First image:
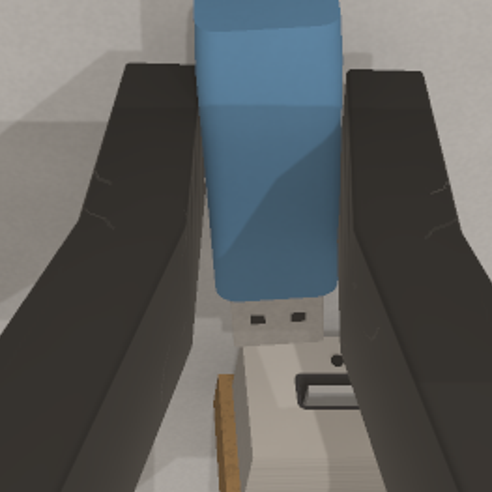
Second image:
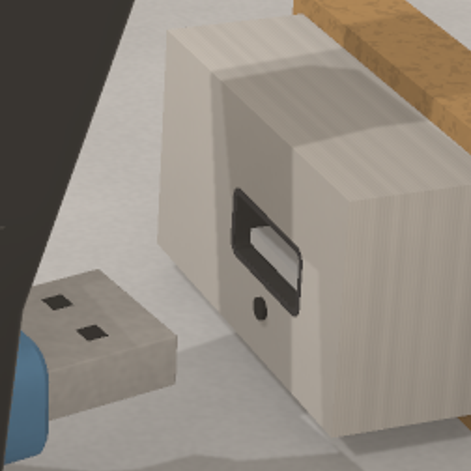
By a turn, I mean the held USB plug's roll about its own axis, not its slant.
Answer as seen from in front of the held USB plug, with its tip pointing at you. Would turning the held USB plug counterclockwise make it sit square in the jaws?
Yes
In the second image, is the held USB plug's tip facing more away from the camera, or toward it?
Away
